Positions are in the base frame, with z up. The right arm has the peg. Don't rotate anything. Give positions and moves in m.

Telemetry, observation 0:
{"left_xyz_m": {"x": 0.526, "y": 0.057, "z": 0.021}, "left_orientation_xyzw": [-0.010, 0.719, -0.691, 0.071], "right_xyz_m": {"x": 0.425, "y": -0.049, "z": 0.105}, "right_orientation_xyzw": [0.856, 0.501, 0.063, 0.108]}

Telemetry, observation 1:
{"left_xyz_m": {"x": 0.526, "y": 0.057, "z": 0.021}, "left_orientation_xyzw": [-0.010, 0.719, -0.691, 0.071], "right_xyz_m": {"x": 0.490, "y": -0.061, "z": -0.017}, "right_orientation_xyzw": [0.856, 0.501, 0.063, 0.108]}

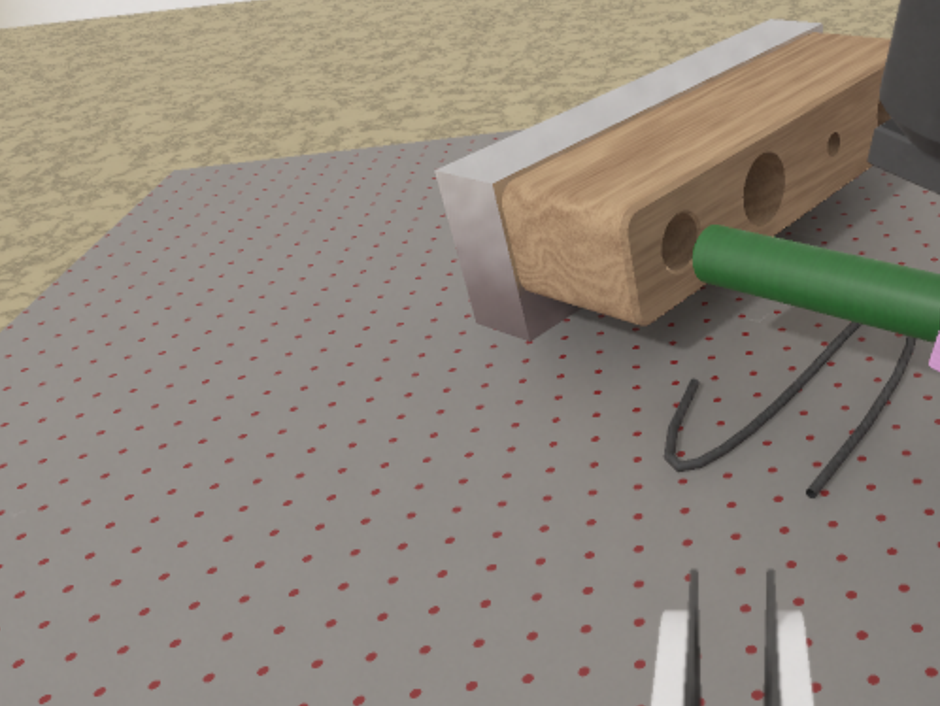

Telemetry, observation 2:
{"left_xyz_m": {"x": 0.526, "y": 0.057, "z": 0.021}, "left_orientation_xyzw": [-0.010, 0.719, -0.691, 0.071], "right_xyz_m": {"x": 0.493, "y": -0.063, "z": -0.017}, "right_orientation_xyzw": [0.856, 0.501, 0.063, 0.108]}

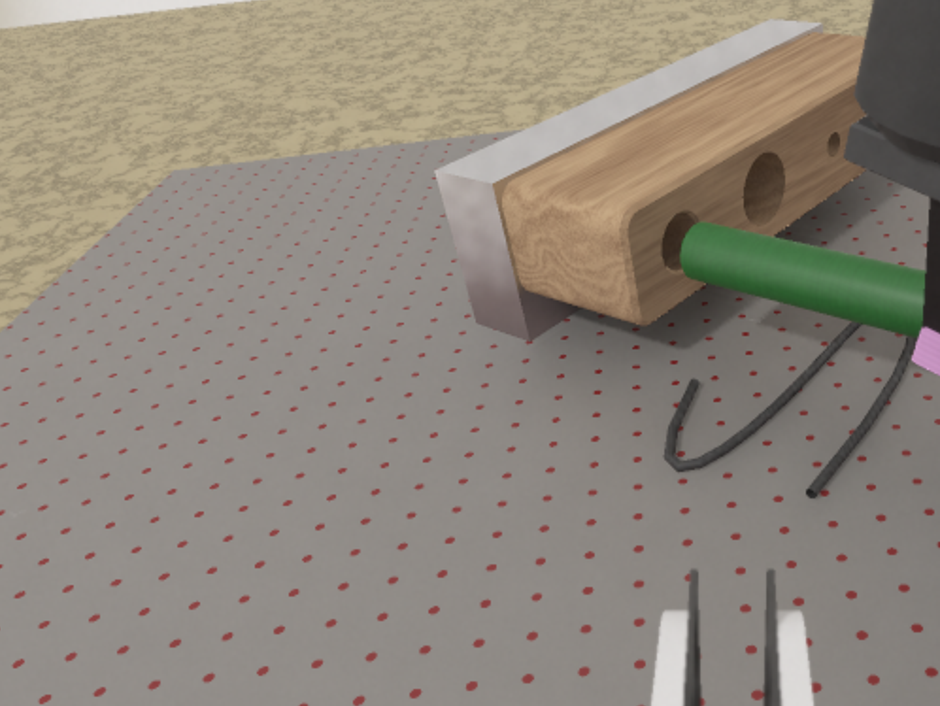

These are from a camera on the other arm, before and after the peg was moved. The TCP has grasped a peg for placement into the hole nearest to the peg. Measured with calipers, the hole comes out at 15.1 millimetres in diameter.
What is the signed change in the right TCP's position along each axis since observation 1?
{"x": 0.003, "y": -0.002, "z": 0.000}
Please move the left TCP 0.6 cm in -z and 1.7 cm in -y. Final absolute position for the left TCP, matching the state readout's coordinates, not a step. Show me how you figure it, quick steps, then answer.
Now at {"x": 0.526, "y": 0.057, "z": 0.021}
Move by {"x": 0.000, "y": -0.017, "z": -0.006}
x: 0.526 + 0.000 = 0.526
y: 0.057 - 0.017 = 0.040
z: 0.021 - 0.006 = 0.015
Answer: {"x": 0.526, "y": 0.040, "z": 0.015}
